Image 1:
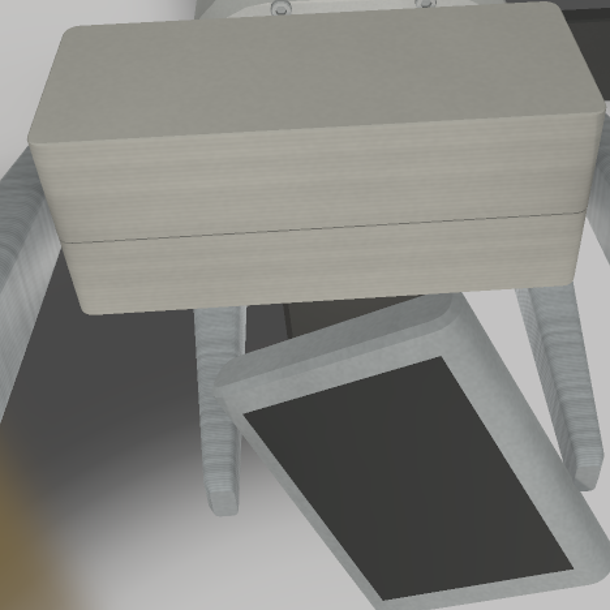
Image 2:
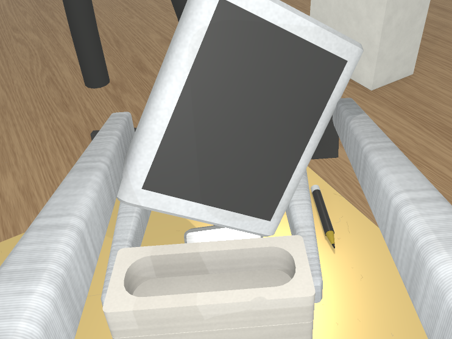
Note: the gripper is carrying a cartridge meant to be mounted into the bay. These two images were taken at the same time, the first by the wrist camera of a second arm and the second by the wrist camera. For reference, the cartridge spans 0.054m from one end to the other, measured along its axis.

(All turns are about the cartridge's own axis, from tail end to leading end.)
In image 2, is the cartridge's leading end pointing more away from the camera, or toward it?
Away
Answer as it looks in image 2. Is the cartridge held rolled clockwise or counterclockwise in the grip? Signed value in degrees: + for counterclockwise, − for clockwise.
18.7
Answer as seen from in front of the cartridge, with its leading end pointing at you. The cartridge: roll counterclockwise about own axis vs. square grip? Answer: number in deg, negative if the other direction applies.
-18.7
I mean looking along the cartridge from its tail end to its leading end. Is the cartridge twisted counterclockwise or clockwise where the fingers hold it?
Counterclockwise
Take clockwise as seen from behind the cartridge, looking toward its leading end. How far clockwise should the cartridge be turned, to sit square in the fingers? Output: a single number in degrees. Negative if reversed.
18.7
